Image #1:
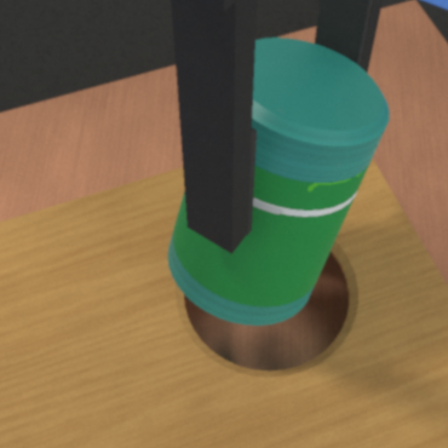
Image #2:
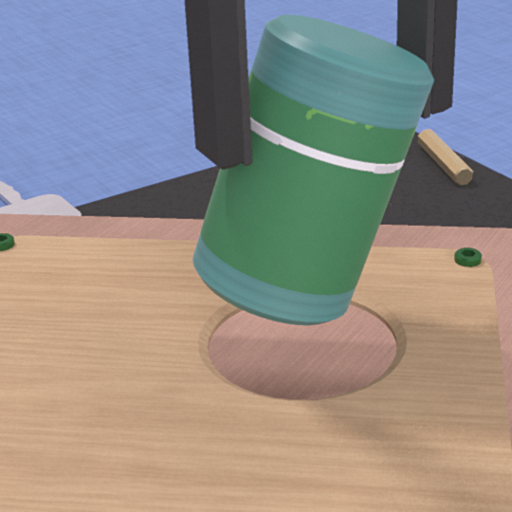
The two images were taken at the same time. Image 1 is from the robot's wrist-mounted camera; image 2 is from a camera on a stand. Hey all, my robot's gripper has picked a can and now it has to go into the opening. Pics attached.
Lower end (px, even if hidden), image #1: [238, 271]
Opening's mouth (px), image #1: [266, 288]
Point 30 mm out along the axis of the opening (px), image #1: [272, 224]
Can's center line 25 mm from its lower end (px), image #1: [267, 193]
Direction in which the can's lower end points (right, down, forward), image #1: [-0.24, 0.77, 0.59]
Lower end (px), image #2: [268, 288]
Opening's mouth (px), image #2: [301, 337]
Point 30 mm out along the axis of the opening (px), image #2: [299, 213]
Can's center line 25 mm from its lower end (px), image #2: [305, 181]
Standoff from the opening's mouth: 11.3 mm
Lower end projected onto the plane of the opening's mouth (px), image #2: [269, 333]
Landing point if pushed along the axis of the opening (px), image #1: [237, 293]
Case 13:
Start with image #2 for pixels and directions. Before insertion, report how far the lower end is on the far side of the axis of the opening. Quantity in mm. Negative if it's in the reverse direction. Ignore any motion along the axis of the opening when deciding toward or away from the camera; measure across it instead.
+2.0
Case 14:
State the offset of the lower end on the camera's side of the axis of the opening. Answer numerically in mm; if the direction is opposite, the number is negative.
-2.0
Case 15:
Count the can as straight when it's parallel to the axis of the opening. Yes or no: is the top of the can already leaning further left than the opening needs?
no
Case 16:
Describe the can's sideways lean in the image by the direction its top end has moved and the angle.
Right, 19.3°
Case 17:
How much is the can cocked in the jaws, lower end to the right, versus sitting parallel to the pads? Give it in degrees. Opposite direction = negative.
-20.9
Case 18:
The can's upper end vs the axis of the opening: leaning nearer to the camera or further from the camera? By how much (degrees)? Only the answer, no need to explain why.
7.3° further
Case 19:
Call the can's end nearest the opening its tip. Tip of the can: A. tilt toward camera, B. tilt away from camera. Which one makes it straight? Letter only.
B
